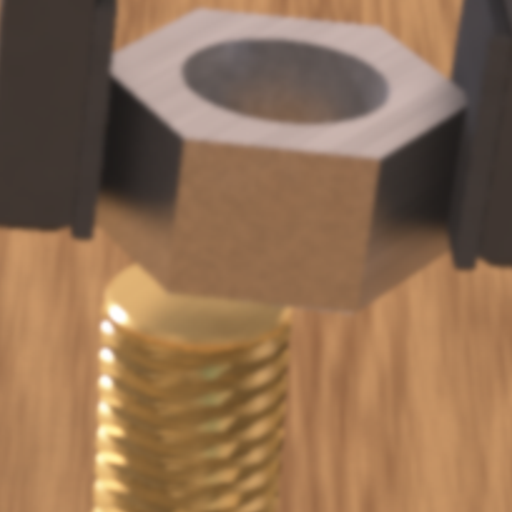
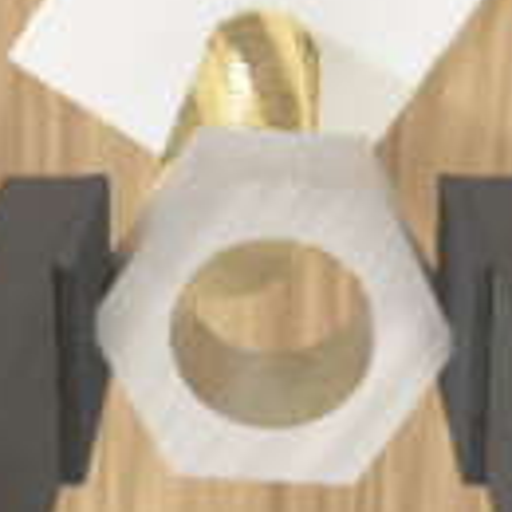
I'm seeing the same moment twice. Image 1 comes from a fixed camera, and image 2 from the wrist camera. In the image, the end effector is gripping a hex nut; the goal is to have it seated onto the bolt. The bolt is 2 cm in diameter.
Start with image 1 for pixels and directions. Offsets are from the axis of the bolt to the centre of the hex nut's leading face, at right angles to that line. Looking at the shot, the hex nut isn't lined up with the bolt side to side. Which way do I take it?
Left
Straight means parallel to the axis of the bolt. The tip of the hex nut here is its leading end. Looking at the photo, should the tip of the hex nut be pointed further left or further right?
It should be pointed further right.
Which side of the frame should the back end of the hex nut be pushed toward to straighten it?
Left
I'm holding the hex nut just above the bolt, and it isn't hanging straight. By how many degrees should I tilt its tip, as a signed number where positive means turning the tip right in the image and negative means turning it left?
3.0°
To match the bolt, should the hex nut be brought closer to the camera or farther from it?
Farther
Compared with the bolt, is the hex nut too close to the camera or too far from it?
Too close
